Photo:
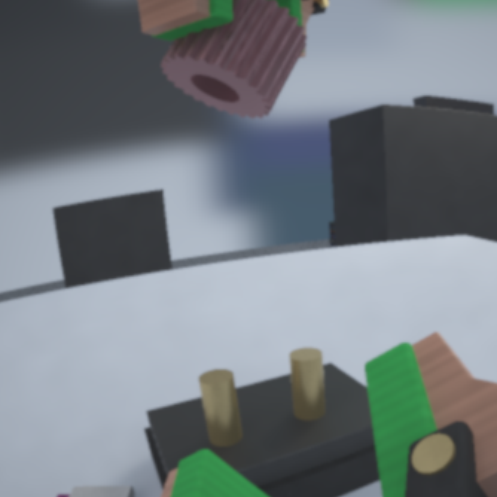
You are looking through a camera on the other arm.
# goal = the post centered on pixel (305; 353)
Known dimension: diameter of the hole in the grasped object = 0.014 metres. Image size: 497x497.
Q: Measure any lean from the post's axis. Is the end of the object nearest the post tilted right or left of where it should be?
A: left
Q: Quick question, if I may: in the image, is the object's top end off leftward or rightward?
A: It is off 28° rightward.
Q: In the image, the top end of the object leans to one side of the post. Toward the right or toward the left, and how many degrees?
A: Toward the right, 28°
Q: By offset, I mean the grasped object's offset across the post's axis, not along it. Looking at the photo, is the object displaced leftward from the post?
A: Yes
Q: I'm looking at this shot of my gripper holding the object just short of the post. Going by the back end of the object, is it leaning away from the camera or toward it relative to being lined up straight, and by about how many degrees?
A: Away from the camera, 14°
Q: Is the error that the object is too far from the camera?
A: No
